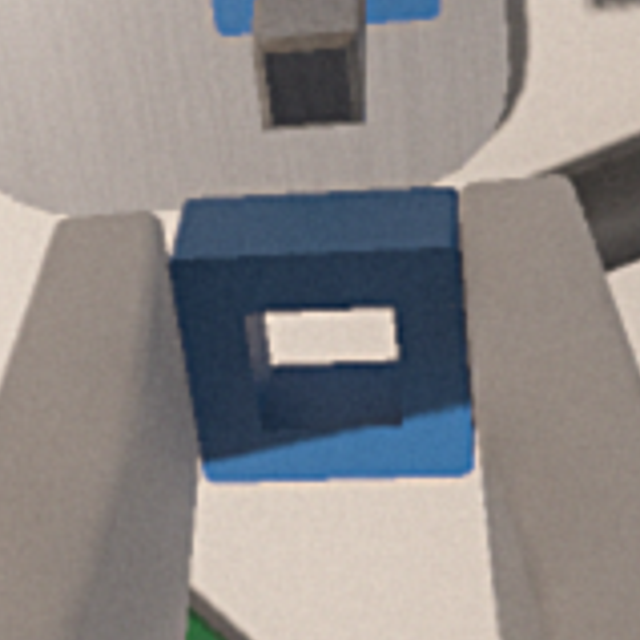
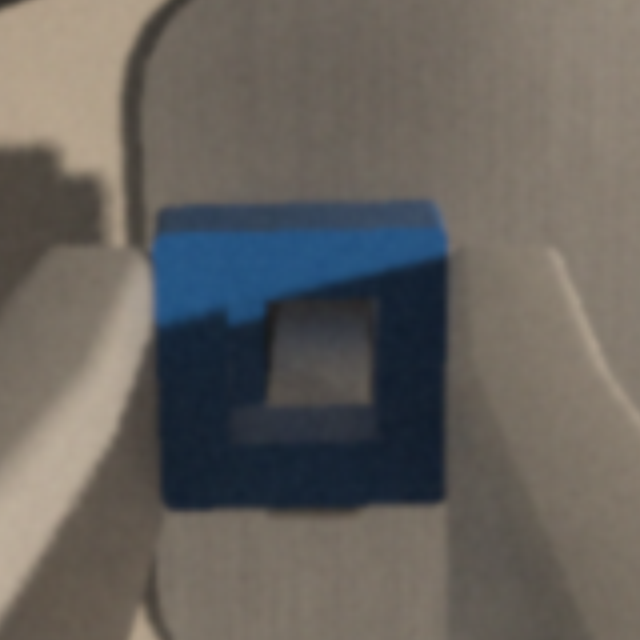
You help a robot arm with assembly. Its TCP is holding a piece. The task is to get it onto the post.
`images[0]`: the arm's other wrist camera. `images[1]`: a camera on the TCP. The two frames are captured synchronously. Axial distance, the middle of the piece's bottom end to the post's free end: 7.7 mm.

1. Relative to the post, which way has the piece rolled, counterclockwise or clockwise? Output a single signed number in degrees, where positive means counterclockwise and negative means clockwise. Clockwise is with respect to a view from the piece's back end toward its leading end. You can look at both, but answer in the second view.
0
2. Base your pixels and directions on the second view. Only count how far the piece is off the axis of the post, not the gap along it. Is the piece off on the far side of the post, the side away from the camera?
No
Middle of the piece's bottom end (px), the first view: [333, 305]
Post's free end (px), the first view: [308, 87]
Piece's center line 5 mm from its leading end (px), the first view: [327, 349]
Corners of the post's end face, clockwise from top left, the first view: [262, 53], [345, 47], [353, 120], [272, 127]
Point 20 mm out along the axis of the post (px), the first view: [299, 251]
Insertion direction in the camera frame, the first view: [0.03, -0.59, 0.81]
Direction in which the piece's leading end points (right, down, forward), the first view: [0.08, -0.60, 0.80]
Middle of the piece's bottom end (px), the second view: [300, 337]
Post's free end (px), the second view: [315, 474]
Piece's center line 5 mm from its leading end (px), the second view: [302, 360]
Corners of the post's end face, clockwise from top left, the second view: [274, 437], [354, 436], [355, 511], [276, 511]
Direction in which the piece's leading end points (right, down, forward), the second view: [-0.06, -0.29, 0.96]
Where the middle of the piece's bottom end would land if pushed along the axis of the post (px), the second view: [304, 303]
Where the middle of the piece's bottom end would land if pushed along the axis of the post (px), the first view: [334, 243]
